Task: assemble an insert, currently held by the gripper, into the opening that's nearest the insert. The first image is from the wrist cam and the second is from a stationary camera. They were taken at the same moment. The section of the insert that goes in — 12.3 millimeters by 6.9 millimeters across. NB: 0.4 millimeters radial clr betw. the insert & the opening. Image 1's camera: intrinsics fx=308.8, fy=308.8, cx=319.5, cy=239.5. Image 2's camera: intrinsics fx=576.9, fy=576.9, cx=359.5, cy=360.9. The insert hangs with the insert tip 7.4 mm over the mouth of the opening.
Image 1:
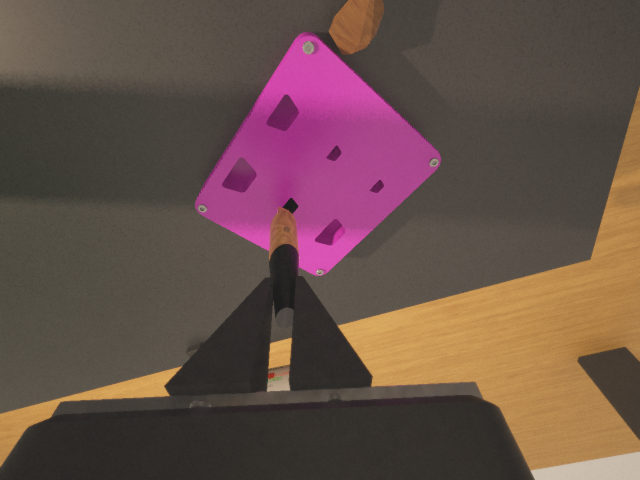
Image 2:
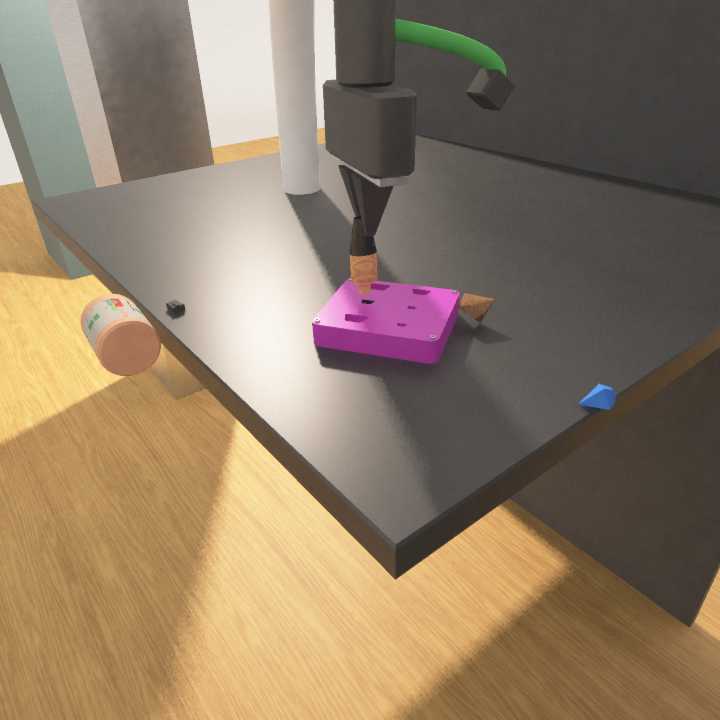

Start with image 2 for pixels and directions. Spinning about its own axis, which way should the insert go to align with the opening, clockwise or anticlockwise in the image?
It should go clockwise.
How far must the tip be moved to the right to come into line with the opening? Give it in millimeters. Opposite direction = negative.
1.7
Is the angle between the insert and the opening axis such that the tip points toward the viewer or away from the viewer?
away
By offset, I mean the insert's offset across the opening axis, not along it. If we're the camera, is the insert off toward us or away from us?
away from us
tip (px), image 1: (282, 215)
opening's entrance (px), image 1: (289, 208)
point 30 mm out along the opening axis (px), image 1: (288, 237)
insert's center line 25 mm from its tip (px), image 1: (283, 242)
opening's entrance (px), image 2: (367, 301)
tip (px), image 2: (365, 293)
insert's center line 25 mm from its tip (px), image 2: (363, 268)
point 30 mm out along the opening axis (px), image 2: (366, 272)
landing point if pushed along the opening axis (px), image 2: (365, 300)
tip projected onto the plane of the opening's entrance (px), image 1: (283, 208)
